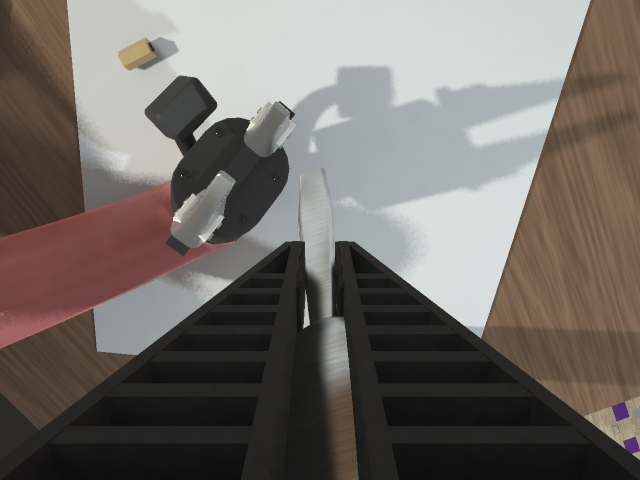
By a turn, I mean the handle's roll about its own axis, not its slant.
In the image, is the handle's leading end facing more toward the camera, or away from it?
Away
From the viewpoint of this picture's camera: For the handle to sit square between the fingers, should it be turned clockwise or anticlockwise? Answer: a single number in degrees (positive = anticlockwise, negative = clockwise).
-20
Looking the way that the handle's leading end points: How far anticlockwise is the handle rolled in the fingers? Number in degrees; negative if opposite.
20
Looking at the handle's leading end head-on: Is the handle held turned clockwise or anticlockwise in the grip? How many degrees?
Clockwise, 20°
